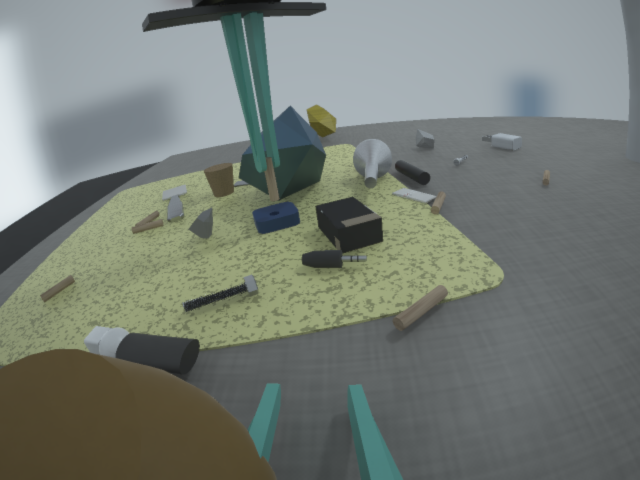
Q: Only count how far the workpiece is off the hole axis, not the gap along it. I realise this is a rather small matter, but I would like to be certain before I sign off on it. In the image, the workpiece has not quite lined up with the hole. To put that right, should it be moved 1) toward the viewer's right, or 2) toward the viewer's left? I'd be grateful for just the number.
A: 2
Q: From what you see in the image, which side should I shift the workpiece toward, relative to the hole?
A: The left
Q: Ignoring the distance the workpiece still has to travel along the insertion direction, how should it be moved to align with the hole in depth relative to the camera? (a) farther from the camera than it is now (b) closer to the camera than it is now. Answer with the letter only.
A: a
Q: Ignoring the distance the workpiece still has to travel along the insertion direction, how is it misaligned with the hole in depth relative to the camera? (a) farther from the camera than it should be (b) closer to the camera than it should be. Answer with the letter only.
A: b
